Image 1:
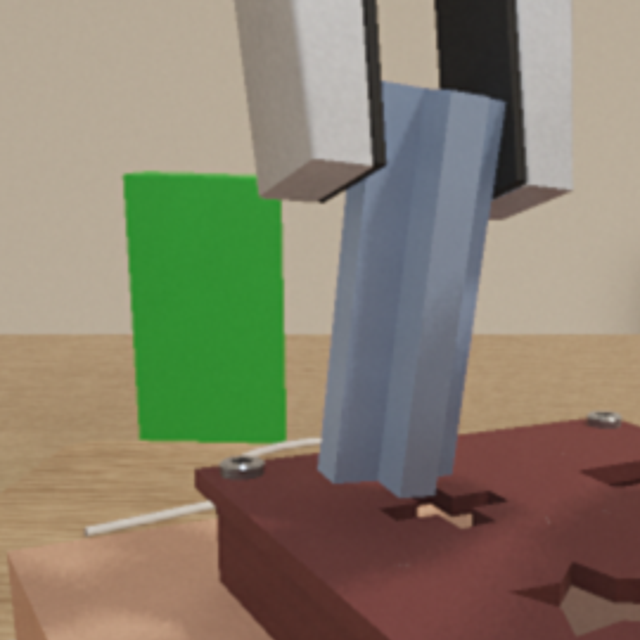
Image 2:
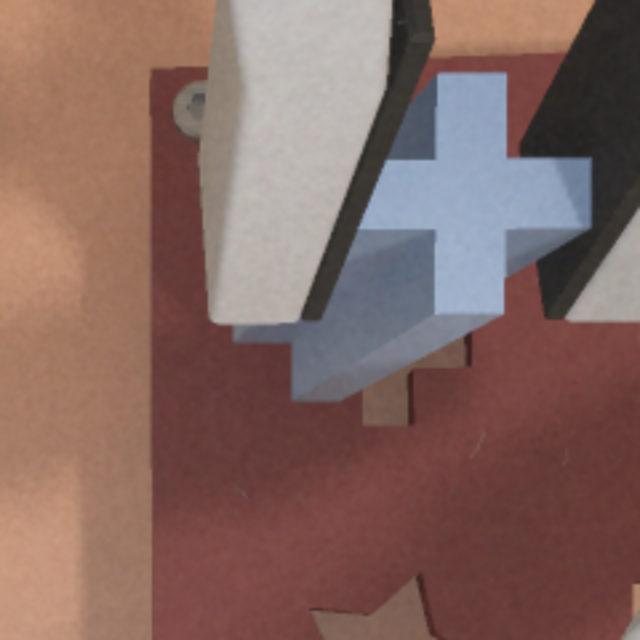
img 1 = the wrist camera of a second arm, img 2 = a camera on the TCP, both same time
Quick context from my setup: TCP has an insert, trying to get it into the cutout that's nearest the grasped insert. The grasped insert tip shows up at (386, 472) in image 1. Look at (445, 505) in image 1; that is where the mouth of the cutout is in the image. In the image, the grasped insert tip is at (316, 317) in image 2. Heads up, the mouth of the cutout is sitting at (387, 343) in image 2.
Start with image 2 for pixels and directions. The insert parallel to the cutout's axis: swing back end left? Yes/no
yes
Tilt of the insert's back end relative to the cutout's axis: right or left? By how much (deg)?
right, 4°
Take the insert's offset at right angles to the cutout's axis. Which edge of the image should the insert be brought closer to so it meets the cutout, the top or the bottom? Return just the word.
bottom
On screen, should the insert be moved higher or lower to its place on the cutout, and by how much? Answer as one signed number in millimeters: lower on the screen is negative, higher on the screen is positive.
-2 mm
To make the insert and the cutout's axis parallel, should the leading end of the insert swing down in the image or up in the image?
down
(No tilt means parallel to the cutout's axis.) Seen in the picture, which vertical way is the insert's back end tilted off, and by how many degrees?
Down, 5°
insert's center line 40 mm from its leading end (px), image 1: (424, 163)
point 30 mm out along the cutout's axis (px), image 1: (450, 285)
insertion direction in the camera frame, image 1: [-0.04, 0.96, 0.27]
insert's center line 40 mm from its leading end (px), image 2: (434, 222)
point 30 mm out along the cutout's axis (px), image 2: (455, 256)
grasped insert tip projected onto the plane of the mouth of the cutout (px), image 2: (308, 331)
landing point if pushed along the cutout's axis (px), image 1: (386, 510)
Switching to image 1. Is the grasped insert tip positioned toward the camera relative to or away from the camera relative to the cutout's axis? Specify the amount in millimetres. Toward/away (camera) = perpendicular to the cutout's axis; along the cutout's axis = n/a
toward, 3 mm
